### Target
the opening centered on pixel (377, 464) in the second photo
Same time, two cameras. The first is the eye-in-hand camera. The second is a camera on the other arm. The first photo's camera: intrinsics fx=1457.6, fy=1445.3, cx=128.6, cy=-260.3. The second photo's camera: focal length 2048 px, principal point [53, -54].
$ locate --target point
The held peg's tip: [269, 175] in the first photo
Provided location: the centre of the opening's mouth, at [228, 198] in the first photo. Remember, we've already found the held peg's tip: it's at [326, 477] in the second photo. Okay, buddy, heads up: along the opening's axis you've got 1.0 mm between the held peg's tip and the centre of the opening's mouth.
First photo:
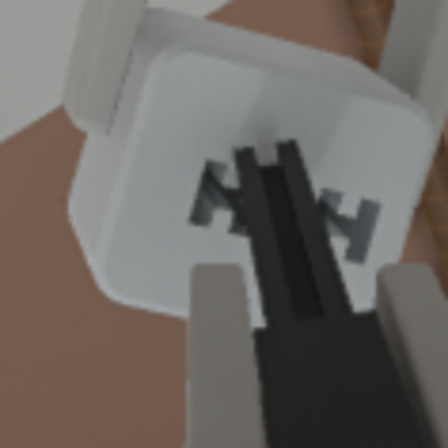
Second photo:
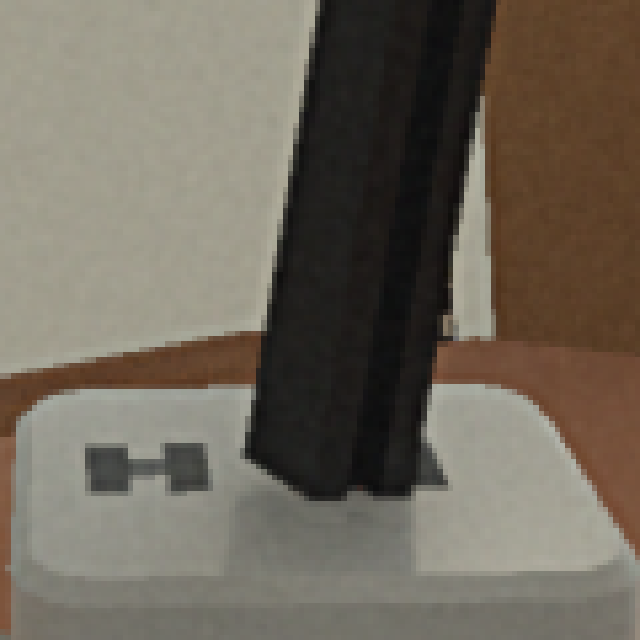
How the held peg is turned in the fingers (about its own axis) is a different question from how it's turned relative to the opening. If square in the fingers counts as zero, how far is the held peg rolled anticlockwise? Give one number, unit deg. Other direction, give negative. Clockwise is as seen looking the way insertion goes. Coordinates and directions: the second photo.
+10

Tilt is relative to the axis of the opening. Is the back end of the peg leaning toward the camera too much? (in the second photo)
No

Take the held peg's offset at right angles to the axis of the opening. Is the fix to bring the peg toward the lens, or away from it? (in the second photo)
Away from the lens, 5 mm.

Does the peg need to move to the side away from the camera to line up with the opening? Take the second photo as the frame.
Yes

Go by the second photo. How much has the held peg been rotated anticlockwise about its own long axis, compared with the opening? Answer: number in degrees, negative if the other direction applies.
+27

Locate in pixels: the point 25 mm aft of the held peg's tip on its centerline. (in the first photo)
[287, 244]

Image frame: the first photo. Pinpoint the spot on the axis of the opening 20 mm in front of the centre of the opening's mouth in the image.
[266, 249]

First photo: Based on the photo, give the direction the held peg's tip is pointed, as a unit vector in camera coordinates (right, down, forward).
[0.01, -0.04, 1.00]

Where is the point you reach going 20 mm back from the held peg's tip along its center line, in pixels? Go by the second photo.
[370, 213]

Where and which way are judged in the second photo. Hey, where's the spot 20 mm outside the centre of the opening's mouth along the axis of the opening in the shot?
[379, 209]

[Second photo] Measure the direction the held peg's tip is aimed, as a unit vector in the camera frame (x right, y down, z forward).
[-0.16, 0.99, 0.06]

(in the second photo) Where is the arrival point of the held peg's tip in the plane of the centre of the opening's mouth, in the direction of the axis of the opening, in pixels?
[326, 490]

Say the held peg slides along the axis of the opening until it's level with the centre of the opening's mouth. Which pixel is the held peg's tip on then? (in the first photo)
[267, 173]

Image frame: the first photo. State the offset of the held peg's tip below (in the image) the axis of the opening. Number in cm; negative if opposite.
-0.3

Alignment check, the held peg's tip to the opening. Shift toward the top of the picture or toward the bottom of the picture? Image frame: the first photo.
Down
